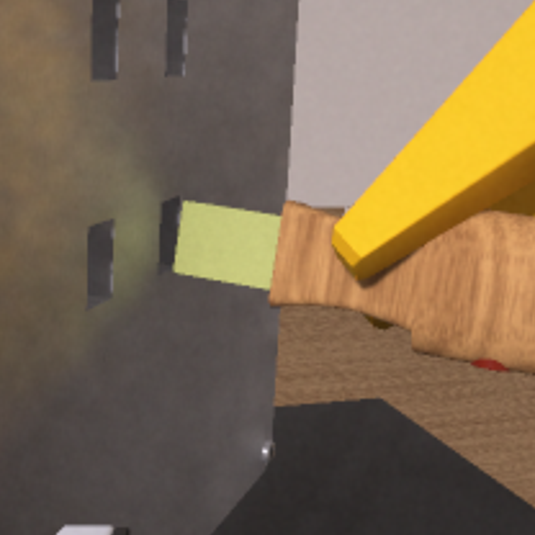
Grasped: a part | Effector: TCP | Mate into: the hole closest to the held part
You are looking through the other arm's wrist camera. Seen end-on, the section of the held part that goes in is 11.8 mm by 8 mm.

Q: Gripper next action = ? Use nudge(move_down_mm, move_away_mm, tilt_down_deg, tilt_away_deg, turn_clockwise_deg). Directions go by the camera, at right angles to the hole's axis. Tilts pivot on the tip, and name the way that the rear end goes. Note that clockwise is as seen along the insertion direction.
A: nudge(0.0, 0.0, -2, 3, -11)
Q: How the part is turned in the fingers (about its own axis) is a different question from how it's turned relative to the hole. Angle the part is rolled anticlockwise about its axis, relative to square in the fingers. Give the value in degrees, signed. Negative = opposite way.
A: +24
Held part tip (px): (187, 237)
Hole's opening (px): (169, 235)
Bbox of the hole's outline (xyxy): [158, 195, 180, 275]
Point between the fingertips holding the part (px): (353, 288)
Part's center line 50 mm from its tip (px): (482, 287)
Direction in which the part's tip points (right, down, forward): [-0.95, -0.17, 0.27]
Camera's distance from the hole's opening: 18.8 cm
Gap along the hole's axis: 3 mm
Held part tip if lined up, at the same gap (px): (187, 237)
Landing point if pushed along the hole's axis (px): (169, 234)
